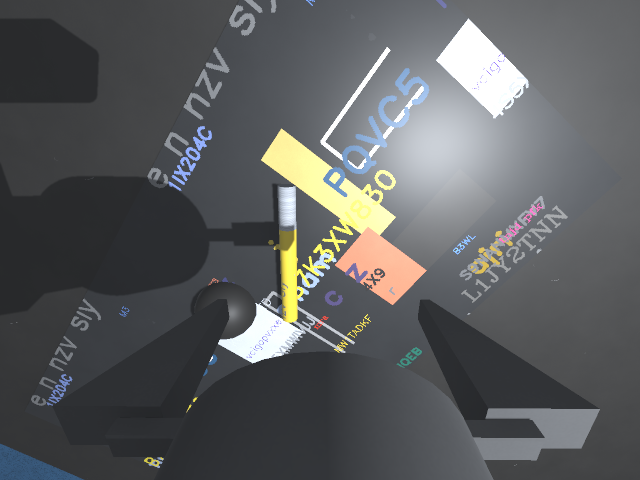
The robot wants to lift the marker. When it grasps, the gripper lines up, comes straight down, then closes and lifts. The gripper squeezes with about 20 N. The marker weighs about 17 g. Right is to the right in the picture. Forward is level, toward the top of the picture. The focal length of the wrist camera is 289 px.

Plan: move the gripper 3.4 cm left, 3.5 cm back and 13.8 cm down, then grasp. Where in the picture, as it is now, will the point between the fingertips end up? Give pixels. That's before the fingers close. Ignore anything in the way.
[287, 255]

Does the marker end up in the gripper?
Yes.
